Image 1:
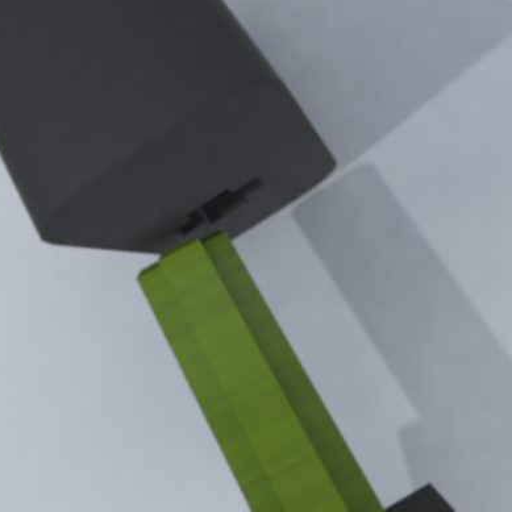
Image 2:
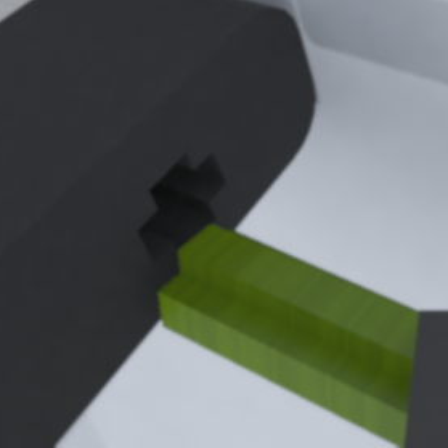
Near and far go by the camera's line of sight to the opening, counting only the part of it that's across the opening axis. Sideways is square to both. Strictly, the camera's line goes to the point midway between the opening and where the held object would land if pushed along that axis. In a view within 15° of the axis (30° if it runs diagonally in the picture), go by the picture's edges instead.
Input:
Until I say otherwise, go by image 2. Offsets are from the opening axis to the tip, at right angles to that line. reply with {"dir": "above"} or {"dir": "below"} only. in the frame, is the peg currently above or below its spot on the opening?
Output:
{"dir": "below"}

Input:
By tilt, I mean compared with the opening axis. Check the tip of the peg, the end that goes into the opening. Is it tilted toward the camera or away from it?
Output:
Toward the camera

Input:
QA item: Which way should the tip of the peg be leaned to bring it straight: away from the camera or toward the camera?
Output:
The tip should be leaned 2° away from the camera.

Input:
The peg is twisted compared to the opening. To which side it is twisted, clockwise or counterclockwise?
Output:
Clockwise

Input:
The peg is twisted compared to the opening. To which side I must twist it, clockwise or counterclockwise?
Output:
Counterclockwise

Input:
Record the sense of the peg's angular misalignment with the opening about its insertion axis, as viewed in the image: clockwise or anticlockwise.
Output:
clockwise
